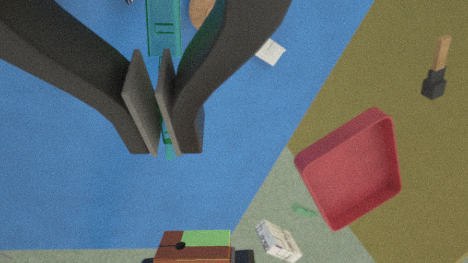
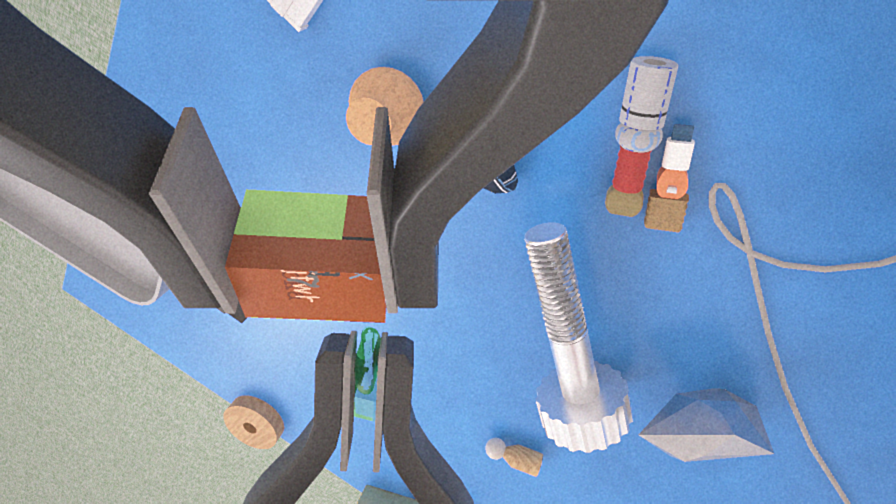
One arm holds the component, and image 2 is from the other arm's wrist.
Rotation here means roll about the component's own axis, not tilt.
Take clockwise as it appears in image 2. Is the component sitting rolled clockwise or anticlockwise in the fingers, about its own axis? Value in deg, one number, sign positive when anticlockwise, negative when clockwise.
-12
